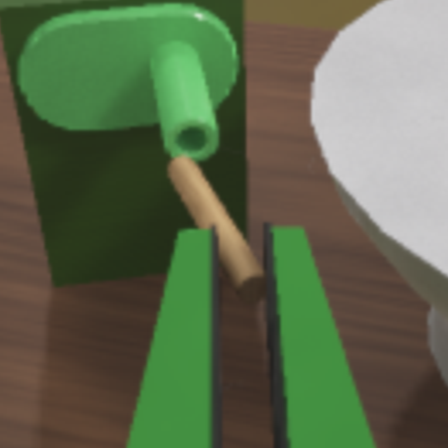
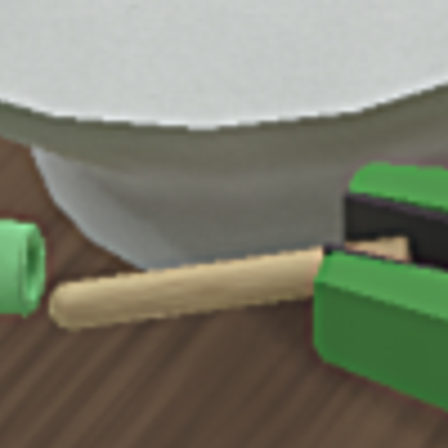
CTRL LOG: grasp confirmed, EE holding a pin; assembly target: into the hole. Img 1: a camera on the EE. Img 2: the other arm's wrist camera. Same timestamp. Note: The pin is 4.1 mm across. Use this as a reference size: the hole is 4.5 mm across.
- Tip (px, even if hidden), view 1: [178, 163]
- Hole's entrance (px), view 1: [192, 142]
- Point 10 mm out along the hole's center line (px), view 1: [201, 182]
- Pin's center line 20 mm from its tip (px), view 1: [221, 234]
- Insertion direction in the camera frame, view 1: [-0.16, -0.62, 0.77]
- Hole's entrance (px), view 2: [33, 269]
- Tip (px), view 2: [49, 309]
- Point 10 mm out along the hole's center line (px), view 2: [144, 277]
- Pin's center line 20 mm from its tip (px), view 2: [270, 278]
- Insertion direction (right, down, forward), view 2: [-1.00, -0.07, 0.02]
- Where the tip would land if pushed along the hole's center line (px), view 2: [33, 307]
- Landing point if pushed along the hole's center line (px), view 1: [177, 158]

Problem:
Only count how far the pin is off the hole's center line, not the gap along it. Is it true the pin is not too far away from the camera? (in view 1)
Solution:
No

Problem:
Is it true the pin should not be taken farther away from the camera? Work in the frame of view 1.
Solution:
Yes

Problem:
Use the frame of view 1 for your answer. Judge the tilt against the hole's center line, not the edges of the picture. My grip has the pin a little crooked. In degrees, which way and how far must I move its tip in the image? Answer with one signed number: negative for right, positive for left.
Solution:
-10.6°

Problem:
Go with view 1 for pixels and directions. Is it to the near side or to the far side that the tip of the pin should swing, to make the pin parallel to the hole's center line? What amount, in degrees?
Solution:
5.4° to the near side

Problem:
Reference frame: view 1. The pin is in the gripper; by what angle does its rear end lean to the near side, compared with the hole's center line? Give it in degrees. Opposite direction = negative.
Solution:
5.4
